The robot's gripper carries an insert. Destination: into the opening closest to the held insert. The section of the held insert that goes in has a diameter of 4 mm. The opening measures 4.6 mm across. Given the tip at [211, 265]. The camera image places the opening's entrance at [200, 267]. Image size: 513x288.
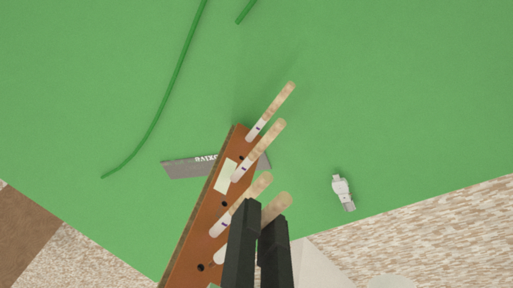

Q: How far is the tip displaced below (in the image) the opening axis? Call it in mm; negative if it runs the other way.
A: 1
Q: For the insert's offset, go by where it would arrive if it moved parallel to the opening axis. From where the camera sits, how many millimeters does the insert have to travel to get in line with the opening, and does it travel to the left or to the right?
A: 4 mm, to the left
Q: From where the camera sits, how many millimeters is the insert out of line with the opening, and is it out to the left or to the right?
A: 4 mm, to the right
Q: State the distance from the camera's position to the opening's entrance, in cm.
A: 22.2 cm
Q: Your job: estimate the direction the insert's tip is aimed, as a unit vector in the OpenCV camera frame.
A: [-0.49, 0.60, 0.63]
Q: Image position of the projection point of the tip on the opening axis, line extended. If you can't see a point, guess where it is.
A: [206, 262]
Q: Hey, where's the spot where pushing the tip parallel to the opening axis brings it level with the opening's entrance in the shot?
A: [205, 270]
